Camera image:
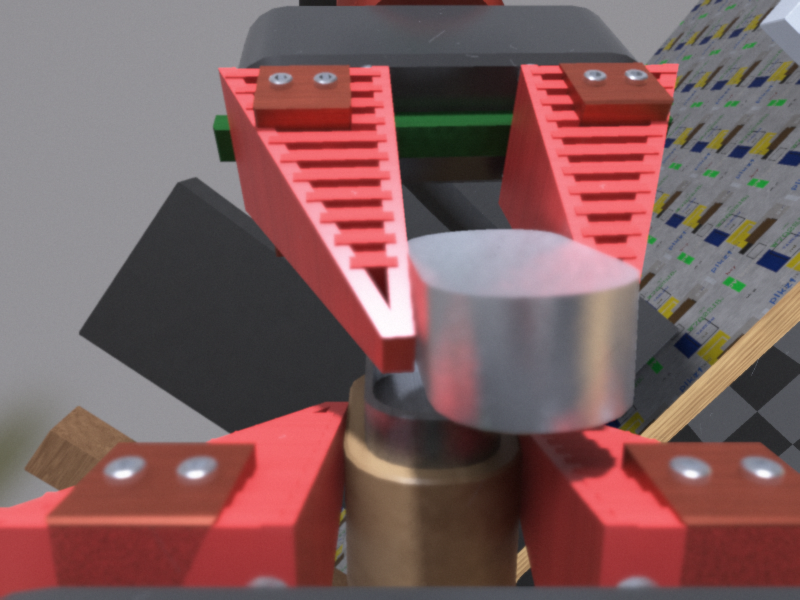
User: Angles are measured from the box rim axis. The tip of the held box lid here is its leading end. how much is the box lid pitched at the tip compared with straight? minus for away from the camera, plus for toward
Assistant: -2.2°
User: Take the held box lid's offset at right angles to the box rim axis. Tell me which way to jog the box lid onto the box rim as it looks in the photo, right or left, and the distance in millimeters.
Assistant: Left, 12.6 millimeters
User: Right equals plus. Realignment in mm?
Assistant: -12.6 mm
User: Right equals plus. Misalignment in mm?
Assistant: 12.6 mm
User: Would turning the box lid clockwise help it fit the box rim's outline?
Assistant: Yes.
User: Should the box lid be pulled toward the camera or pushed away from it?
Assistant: pushed
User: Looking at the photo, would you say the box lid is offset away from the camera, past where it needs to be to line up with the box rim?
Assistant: No
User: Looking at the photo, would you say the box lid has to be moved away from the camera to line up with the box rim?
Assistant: Yes
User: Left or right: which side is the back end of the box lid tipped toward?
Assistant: Left
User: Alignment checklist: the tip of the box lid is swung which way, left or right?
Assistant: right
